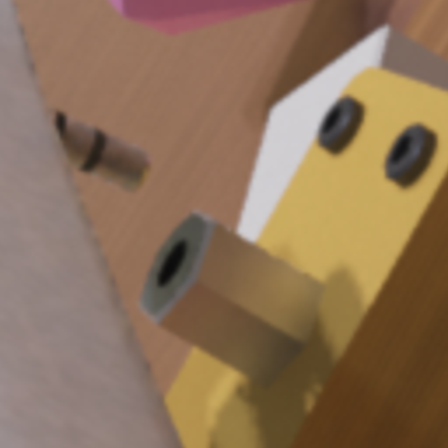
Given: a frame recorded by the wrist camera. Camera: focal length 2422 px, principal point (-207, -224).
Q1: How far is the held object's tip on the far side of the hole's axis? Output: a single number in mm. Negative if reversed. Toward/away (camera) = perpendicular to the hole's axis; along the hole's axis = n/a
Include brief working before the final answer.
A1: Tip at (143, 174), hole at (173, 263)
Gap along the axis ≈ 3.0 mm
Pushed straight in, it lands at (175, 193)
Its miss has a component of 31.9 px away from the camera
Scale that way ≈ 4.24 px/mm
Offset = 31.9 / 4.24 = 7.5 mm
Final answer: +7.5
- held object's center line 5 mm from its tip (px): (86, 148)
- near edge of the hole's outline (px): (180, 268)
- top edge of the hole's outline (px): (186, 239)
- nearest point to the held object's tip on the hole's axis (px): (139, 243)
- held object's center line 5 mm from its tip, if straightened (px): (89, 142)
